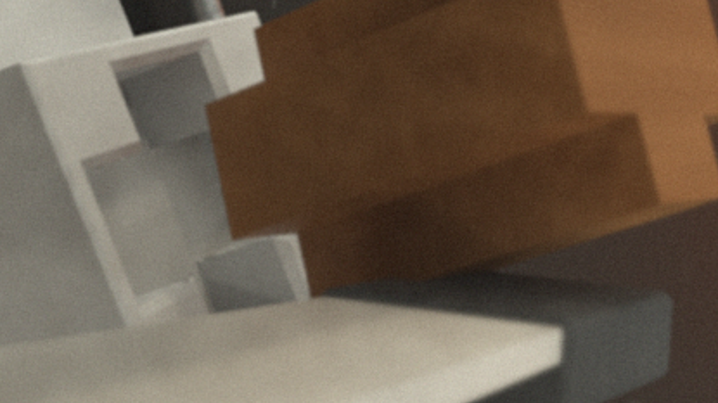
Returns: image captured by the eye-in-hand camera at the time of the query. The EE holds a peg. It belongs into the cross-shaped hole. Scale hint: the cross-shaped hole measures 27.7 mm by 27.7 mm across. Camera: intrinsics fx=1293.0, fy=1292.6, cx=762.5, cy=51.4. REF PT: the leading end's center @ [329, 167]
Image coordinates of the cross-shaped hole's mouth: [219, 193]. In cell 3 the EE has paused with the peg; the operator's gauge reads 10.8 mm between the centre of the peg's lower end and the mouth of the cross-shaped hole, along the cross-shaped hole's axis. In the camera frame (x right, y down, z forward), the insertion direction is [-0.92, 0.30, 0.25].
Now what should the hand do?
Tilt the peg's rear end 7 degrees to the far side, pivoting on its leading end. Roll it 15 degrees counterclockwise, as seen from its rear end. Shift the peg 1.1 mm toward the top of the picture and 2.3 mm to the near side. Then push it straight in.
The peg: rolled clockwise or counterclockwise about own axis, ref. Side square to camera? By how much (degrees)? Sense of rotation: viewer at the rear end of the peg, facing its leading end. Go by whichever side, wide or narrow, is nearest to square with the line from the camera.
Clockwise, 13 degrees
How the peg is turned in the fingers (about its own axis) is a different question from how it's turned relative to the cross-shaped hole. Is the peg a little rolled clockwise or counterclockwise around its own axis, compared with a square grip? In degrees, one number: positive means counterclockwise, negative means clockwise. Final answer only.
1
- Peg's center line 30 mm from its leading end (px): [588, 70]
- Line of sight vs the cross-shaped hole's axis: 52 degrees
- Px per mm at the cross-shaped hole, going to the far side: 7.0
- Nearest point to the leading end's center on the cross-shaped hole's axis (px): [312, 162]
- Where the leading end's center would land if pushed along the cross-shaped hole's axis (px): [238, 198]
